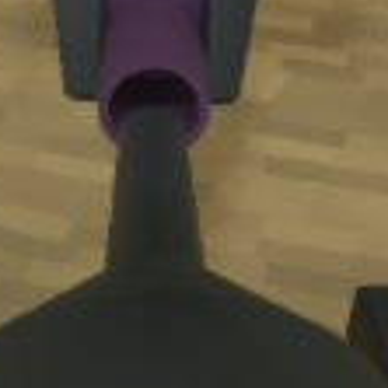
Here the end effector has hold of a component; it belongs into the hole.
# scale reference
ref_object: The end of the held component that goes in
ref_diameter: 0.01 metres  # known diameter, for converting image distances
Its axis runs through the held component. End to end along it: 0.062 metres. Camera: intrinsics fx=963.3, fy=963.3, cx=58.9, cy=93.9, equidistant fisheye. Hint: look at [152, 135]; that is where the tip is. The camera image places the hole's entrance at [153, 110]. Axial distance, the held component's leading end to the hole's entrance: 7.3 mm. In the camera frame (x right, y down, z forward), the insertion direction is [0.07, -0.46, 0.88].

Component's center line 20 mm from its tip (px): [154, 233]
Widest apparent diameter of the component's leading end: 67 px
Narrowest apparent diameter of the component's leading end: 58 px
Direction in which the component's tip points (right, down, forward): [0.07, -0.46, 0.88]
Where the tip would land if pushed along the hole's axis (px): [151, 106]
